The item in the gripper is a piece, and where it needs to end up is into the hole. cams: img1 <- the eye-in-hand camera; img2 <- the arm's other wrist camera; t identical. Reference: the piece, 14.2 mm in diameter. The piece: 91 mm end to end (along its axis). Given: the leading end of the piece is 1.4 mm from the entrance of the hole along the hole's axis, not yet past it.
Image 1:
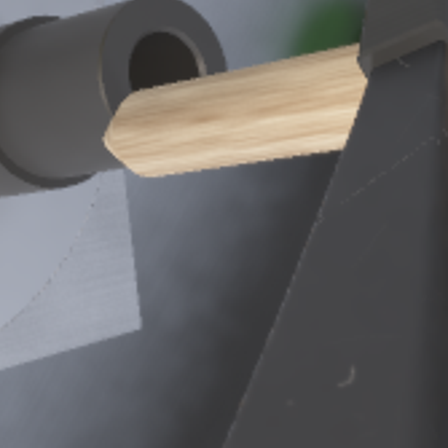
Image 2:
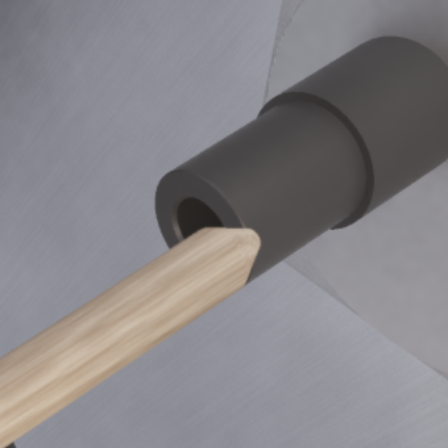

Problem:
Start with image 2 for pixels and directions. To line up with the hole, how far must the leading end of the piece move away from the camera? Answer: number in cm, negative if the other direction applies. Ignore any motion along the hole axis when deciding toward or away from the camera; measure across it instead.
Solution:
1.66
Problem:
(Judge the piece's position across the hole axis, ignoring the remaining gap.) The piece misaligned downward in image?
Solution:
Yes
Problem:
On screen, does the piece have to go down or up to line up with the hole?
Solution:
Up
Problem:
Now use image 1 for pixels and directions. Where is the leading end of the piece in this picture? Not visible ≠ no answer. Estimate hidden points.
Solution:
[115, 139]
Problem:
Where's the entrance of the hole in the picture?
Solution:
[169, 75]
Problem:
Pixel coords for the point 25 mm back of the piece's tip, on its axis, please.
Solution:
[220, 120]
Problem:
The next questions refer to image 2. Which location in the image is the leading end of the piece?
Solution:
[251, 238]
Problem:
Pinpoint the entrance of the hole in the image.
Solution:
[200, 233]
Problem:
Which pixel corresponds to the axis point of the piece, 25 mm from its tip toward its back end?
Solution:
[155, 301]
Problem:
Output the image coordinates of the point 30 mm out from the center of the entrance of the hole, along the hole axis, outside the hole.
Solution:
[93, 301]
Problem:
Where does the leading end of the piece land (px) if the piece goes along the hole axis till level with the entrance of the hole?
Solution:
[256, 235]
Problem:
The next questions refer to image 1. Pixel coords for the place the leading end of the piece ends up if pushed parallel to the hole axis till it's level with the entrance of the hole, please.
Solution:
[109, 140]
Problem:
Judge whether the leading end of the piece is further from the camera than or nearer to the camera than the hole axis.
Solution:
nearer
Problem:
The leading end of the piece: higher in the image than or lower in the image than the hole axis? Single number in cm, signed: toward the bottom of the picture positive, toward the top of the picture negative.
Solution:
0.90
